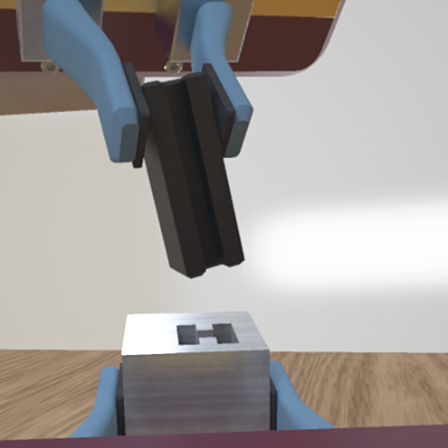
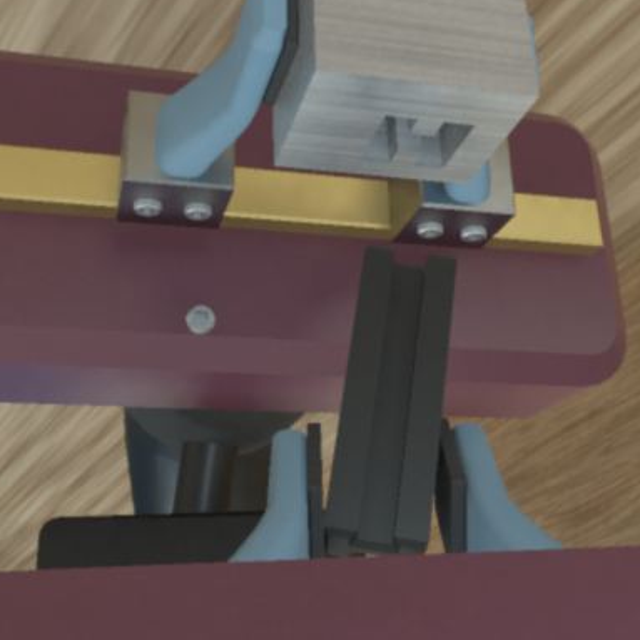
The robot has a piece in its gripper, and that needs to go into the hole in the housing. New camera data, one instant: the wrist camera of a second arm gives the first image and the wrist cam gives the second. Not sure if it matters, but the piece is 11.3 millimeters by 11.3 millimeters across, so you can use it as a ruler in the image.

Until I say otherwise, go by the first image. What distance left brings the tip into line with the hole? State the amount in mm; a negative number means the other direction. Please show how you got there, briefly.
Tip at [206, 267], hole at [206, 333]
Gap along the axis ≈ 15.2 mm
Pushed straight in, it lands at [208, 343]
Its miss has a component of 1.8 px right
Scale that way ≈ 5.05 px/mm
Offset = 1.8 / 5.05 = 0.4 mm
=> +0.4
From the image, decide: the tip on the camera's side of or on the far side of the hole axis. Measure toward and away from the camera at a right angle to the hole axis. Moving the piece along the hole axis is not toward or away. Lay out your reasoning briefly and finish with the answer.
The first image: tip at [206, 267], hole at [206, 333]
The second image: tip at [408, 269], hole at [415, 143]
Let g be the gap along the axis, d the offset away from the first image's camera, and s the offset to the right in the first image
s ≈ 0.4 mm
In the first image it looks 12.3 mm out along the axis: 0.94 g + 0.35 d = 12.3
In the second image it looks 15.8 mm out along the axis: 0.87 g - 0.44 d + 0.22 s = 15.8
Solving: g = 15.2 mm, d = -5.7 mm
=> camera's side
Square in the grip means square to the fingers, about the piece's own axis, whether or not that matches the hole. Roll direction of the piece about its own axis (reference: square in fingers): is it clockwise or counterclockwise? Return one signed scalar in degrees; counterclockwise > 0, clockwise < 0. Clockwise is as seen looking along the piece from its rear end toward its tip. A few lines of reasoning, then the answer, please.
Across its tip, its midline runs from [182, 274] to [230, 260]
Square in the fingers, that would run from [182, 274] to [230, 260]
So it's rolled about 0°
=> 0
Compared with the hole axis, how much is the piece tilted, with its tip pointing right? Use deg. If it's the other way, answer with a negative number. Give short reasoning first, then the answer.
Tip at [206, 267]
30 mm back along its center line: [171, 109]
If it were straight, that would be at [203, 104]
The difference has a component of 32.8 px left
At about 5.58 px/mm, that's 32.8 / 5.58 = 5.9 mm
Its rear end leans asin(5.9 / 30) = 11° that way, so its tip points right
=> +11
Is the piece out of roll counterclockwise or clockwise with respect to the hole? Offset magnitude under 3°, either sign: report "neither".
counterclockwise
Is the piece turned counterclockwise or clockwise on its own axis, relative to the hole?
counterclockwise
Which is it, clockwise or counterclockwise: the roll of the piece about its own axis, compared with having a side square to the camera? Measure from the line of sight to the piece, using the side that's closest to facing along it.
counterclockwise
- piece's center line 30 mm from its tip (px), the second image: [378, 507]
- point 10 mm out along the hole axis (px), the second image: [421, 213]
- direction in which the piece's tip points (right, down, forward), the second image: [0.14, -0.84, 0.52]
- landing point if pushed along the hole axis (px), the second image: [400, 164]
